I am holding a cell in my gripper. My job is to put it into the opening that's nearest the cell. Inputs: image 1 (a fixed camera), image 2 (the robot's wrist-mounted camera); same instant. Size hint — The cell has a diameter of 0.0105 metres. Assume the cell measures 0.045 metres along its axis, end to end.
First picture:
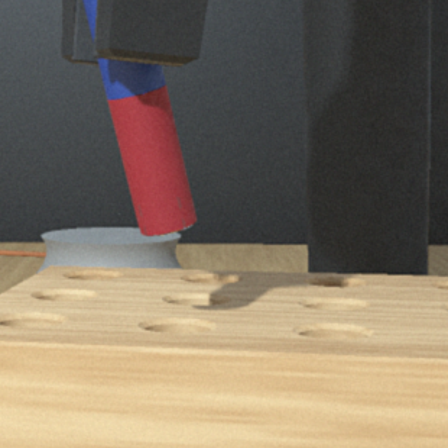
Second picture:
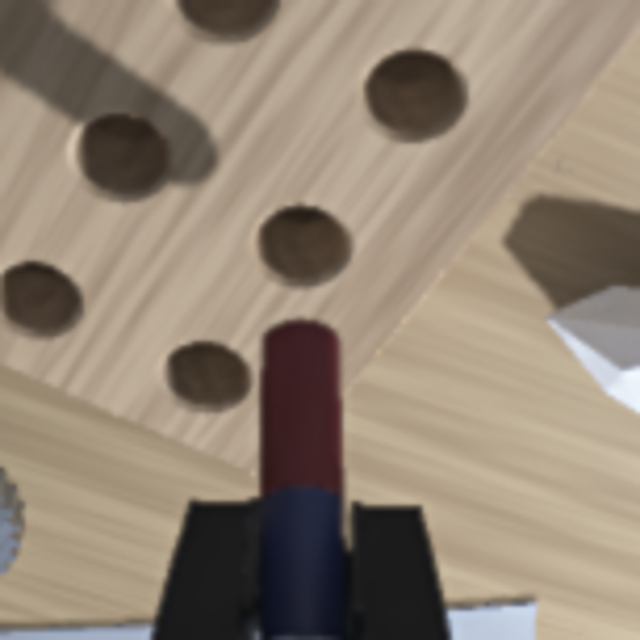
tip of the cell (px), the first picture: (169, 228)
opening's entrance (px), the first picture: (177, 325)
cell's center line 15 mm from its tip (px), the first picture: (149, 146)
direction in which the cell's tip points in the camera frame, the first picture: [0.24, 0.90, 0.35]
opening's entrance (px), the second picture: (301, 246)
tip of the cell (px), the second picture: (300, 339)
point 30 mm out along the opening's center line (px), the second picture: (299, 389)
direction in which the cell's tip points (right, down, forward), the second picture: [-0.02, -0.80, 0.61]
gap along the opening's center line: 18 mm
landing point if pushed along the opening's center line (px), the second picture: (301, 258)
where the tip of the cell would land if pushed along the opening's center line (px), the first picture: (167, 326)

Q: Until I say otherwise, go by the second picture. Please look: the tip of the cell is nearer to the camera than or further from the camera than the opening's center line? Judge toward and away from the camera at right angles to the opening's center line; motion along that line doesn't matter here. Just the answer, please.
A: further

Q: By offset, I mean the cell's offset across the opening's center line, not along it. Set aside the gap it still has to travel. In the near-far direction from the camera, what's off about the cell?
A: It's too far from the camera.

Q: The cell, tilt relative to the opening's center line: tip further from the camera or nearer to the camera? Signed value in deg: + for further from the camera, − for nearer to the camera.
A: -15

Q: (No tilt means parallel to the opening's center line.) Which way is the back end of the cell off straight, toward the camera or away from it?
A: Away from the camera, by 15°.

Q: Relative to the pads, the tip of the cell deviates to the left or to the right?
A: left

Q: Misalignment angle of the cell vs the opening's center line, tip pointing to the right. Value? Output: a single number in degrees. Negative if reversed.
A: -1
